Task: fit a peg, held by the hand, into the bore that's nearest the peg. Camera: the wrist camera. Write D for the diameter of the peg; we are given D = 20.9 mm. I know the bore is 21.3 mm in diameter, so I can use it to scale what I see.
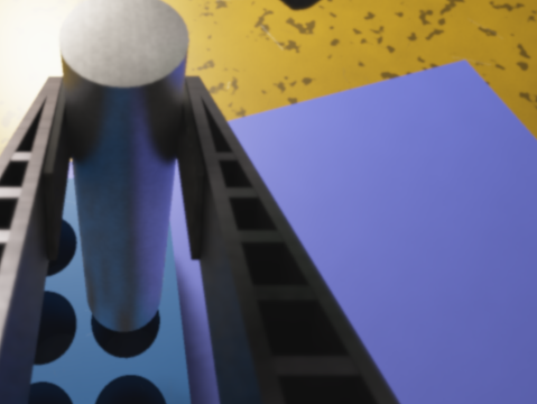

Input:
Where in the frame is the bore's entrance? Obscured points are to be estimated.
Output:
[125, 319]
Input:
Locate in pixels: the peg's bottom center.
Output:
[123, 291]
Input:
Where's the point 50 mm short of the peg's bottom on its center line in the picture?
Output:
[123, 201]
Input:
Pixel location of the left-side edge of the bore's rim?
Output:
[91, 327]
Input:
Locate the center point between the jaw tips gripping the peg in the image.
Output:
[123, 111]
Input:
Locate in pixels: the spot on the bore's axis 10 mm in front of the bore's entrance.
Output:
[123, 307]
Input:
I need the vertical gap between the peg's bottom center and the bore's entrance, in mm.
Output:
24.3 mm
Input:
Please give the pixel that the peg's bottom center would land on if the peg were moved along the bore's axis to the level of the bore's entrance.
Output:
[128, 322]
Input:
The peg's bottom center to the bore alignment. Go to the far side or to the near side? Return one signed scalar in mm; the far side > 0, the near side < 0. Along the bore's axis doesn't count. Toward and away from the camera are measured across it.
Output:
+1.0
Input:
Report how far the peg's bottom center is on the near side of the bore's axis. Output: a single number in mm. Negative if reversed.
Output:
+1.0
